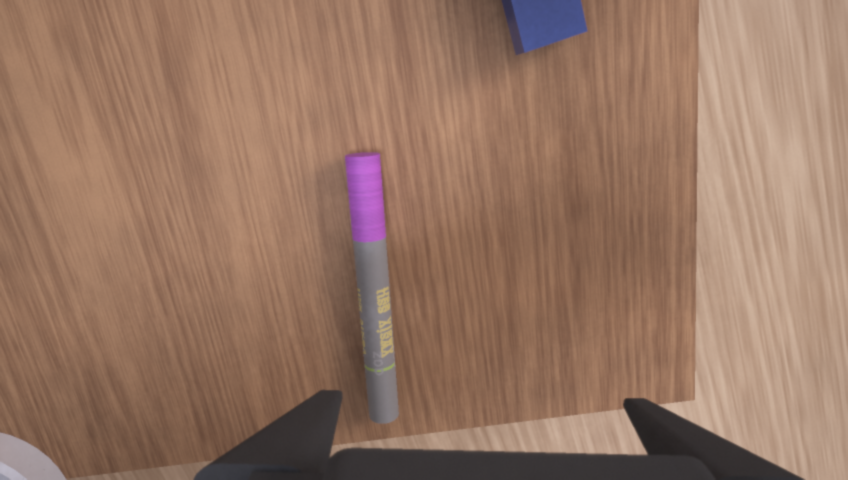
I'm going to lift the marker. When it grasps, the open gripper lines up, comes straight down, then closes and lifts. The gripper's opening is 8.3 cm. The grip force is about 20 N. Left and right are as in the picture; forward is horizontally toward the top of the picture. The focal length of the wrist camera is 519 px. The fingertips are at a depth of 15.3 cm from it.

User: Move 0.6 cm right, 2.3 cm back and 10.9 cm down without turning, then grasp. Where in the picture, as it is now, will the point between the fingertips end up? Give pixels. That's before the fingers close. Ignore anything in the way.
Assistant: [468, 313]

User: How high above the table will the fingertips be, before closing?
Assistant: 0.8 cm

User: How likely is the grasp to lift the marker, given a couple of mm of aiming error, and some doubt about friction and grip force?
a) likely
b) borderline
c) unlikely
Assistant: c
